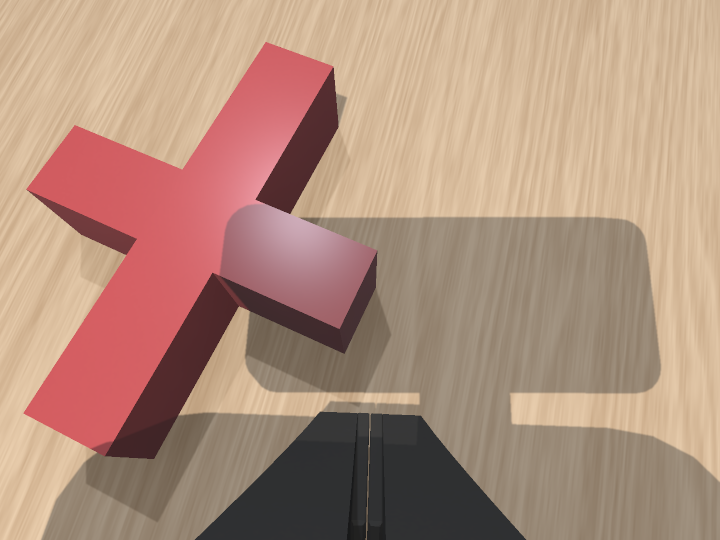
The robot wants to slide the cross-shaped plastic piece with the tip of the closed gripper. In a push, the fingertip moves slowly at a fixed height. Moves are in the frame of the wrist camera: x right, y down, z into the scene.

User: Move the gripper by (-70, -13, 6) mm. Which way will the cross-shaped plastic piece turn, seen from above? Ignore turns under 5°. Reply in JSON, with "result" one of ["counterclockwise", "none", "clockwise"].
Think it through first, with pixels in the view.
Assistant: The push goes from (369, 427) to (18, 351).
In the view, it goes mostly left.
The center of mass is at (212, 241). Projected to the push's height, it's at (214, 245).
The push's line passes below the center of mass.
Pushing left, below the center of mass, turns it clockwise.
Answer: {"result": "clockwise"}

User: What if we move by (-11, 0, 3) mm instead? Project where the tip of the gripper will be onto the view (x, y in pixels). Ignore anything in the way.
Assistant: (313, 422)

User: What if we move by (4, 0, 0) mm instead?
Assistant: (393, 427)

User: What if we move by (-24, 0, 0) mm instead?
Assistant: (240, 427)

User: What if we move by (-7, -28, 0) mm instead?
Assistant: (332, 277)
